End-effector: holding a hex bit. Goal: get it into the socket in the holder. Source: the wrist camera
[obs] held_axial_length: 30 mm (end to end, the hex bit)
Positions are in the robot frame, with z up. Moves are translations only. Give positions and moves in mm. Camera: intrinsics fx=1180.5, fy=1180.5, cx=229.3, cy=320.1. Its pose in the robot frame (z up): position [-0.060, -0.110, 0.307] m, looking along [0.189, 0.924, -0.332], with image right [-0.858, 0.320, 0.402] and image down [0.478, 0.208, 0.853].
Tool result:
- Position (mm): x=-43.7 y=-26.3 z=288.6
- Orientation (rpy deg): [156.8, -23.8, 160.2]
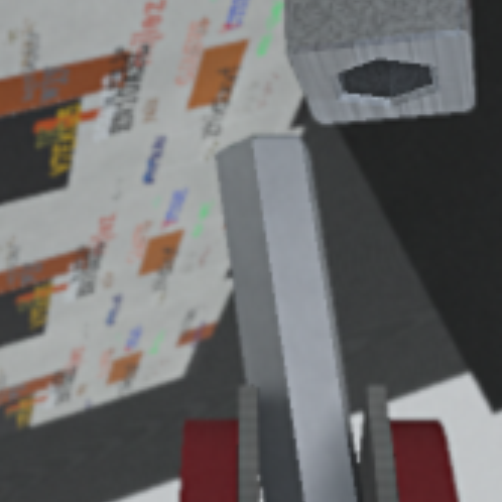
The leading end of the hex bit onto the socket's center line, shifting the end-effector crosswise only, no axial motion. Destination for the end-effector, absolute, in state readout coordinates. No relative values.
x=-51.5 y=-21.8 z=292.3
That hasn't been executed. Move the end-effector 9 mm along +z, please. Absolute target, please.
x=-43.7 y=-26.3 z=297.6
